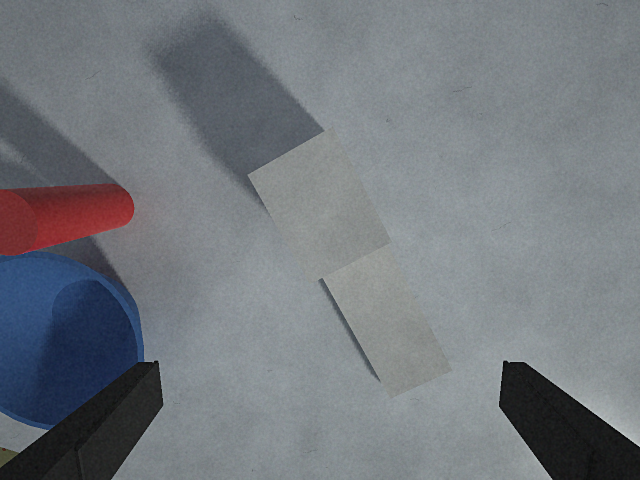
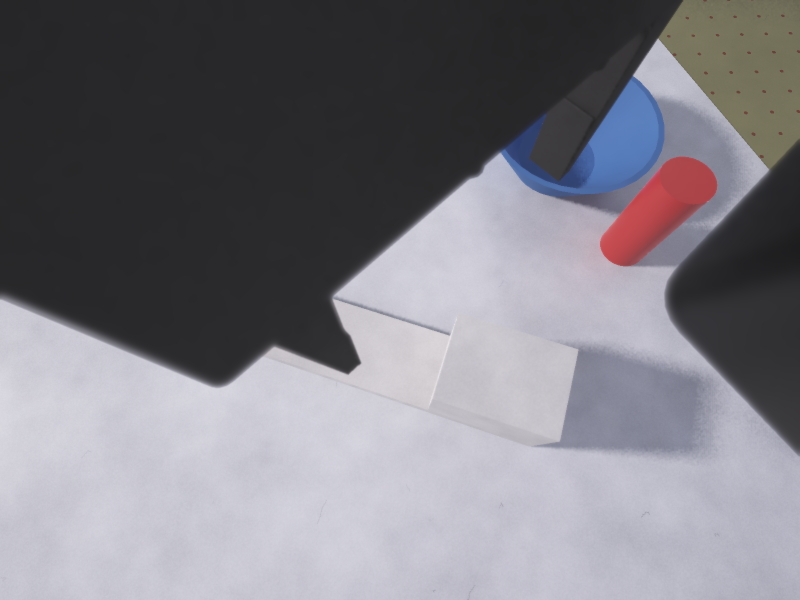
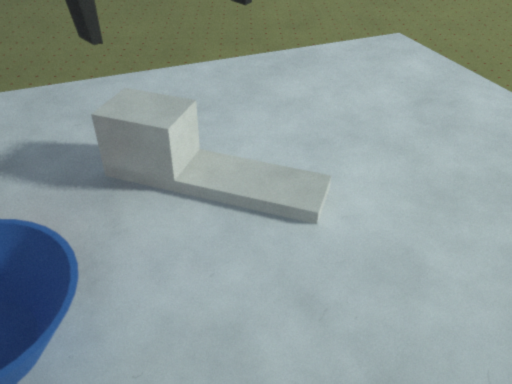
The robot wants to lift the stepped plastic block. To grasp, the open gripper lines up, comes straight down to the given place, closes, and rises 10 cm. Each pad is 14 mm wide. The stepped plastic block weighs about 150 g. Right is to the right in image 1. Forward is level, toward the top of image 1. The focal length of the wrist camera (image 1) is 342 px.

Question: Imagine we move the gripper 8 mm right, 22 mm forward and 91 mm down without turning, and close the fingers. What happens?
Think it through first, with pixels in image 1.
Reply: Open fingertips: [254, 242] and [433, 240]
Their height above the table: 29 mm
Way in: clear.
The fingers overlap it by 23 mm from their tips.
Width at the pads: 48 mm
Once gripped, the pads press on it about 15° from head-on.
Weight: about 150 g
Center of mass: [339, 236], 2 mm horizontally from the middle of where it's gripped
The pads can hold that.
Answer: It's held firmly, and lifts cleanly.

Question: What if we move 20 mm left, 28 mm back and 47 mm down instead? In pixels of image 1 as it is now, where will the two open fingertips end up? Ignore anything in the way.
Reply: [173, 374] and [392, 374]

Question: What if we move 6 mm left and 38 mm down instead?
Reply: [191, 324] and [435, 323]
